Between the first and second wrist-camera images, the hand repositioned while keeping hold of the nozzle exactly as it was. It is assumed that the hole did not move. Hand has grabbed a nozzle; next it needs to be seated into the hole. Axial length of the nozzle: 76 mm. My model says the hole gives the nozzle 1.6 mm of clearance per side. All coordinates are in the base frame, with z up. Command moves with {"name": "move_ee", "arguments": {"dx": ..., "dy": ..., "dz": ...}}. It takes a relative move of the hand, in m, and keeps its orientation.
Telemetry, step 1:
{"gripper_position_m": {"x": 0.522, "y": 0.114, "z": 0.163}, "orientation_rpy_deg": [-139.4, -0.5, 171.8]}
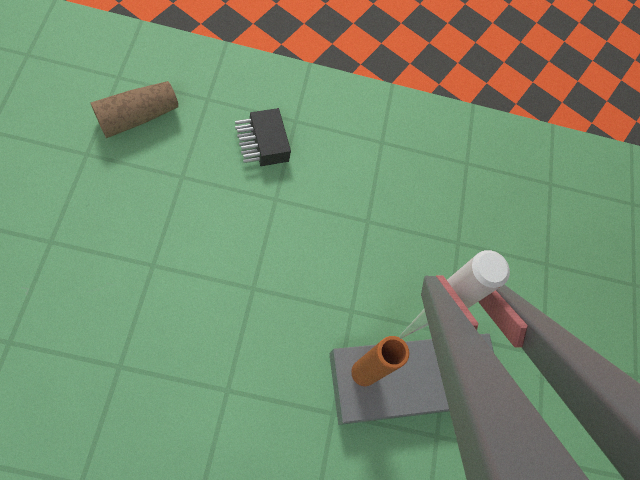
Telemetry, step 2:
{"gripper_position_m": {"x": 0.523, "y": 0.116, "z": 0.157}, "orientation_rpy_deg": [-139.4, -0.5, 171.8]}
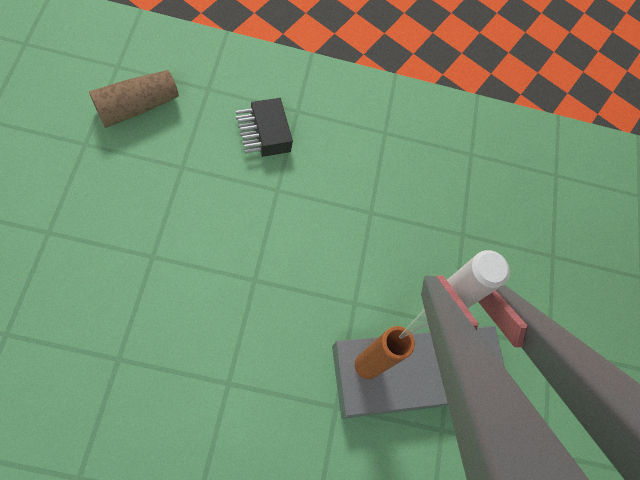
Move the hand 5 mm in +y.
{"name": "move_ee", "arguments": {"dx": 0.000, "dy": 0.005, "dz": 0.000}}
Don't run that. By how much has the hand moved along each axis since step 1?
{"x": 0.001, "y": 0.002, "z": -0.006}
